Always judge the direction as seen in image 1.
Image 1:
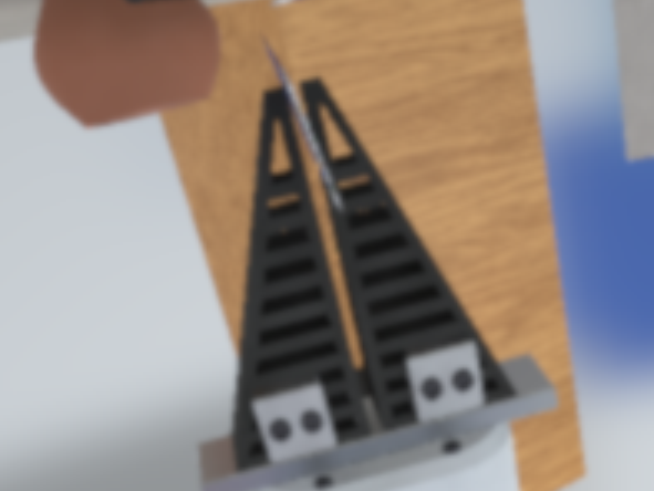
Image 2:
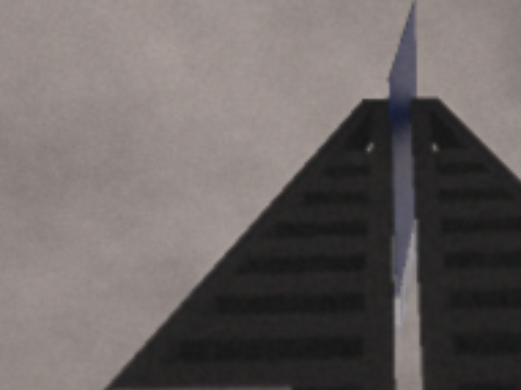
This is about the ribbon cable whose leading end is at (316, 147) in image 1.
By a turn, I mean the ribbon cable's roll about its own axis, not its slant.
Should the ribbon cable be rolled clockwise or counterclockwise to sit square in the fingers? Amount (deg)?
11 deg clockwise
